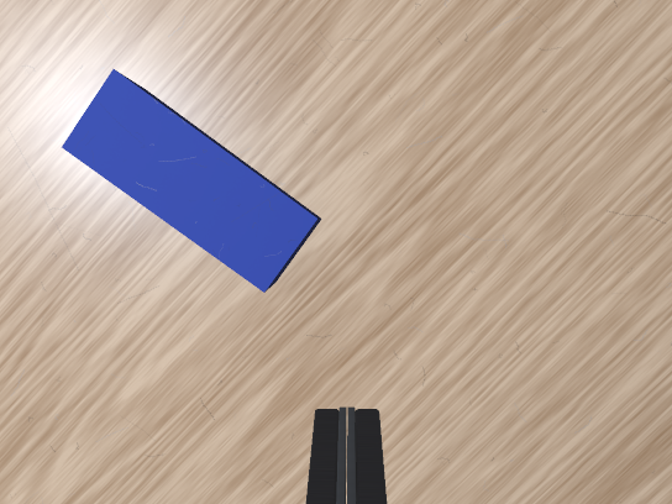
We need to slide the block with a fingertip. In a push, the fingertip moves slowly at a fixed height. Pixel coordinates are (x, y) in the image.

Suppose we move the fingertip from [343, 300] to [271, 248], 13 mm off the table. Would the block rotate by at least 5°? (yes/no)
no
